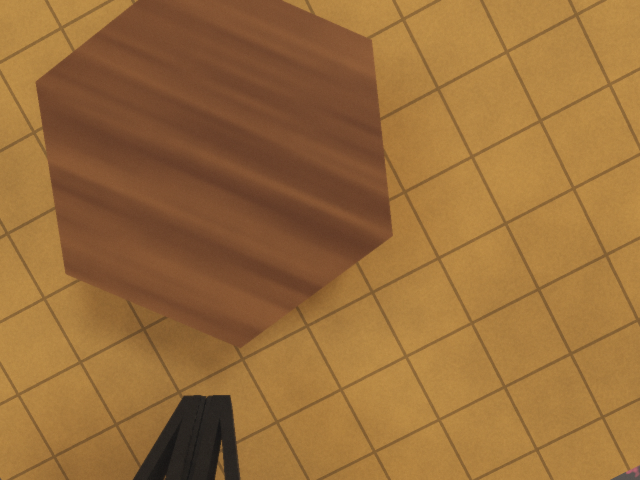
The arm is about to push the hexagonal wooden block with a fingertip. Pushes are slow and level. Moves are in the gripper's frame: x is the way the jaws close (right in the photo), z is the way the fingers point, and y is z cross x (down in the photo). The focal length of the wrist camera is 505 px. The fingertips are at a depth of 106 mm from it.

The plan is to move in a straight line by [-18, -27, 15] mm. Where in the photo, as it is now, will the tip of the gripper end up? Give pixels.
[117, 256]

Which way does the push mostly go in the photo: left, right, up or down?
up

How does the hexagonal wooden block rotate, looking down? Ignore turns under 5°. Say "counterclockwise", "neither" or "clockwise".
clockwise

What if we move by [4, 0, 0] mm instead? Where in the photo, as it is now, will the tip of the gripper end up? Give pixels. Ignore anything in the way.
[228, 401]
